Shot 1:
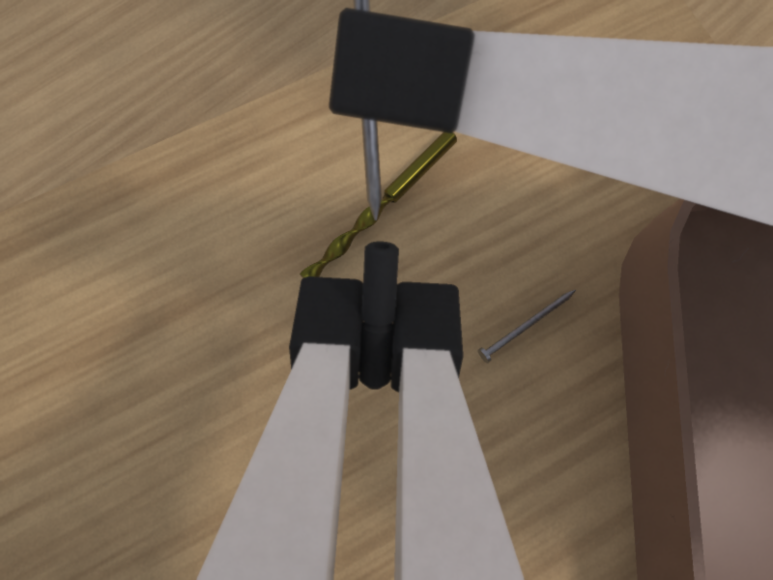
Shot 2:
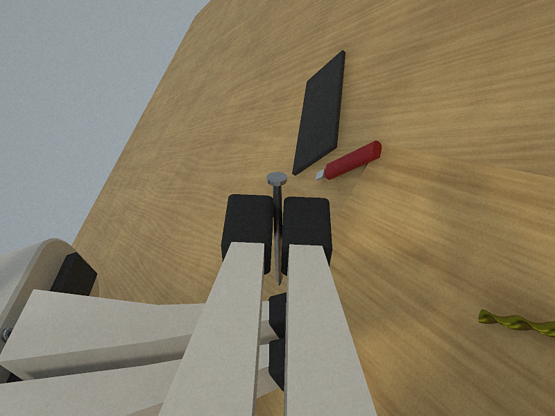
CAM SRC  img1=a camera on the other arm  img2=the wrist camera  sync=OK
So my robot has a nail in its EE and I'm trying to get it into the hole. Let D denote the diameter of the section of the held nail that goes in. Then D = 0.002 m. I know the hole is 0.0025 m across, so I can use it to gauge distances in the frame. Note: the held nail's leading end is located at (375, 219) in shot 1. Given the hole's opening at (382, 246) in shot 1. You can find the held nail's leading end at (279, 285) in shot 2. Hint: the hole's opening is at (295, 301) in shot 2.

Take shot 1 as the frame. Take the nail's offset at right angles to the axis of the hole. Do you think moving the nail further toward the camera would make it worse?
Yes
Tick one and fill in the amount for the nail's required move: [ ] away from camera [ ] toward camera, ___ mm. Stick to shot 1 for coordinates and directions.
Away from camera, 4.2 mm
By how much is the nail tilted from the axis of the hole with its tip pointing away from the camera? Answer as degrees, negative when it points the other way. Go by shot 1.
1
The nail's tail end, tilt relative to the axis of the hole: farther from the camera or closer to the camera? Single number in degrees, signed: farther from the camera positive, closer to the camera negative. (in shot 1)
-1
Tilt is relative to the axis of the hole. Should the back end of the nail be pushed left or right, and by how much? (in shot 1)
Right, 6°
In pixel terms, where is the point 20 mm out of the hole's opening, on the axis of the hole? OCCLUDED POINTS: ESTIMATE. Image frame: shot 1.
(389, 106)
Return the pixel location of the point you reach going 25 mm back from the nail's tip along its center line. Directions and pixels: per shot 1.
(363, 24)
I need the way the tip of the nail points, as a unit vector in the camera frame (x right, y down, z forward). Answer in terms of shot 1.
[0.05, 0.91, 0.41]
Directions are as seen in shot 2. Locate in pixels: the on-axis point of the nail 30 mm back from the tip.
(277, 184)
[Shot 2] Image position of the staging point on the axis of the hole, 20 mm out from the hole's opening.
(298, 247)
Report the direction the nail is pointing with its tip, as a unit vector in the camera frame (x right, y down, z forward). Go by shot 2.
[0.02, 0.83, 0.56]
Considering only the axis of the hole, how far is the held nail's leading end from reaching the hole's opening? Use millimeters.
5.2 mm
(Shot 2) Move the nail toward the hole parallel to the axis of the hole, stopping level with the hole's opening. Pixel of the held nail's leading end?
(279, 298)
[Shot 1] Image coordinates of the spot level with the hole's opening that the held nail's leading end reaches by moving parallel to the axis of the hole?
(373, 255)
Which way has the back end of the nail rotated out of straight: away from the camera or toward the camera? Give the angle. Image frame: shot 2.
Away from the camera, 6°
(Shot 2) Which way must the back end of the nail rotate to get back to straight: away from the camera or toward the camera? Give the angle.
Toward the camera, 6°
